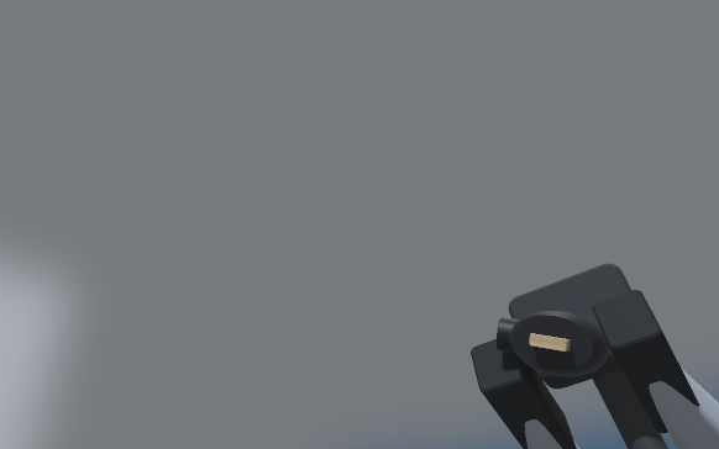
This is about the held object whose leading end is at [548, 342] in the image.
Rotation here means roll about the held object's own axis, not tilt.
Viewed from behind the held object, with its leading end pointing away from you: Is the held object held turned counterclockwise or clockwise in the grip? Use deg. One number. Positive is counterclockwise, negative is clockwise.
29.6
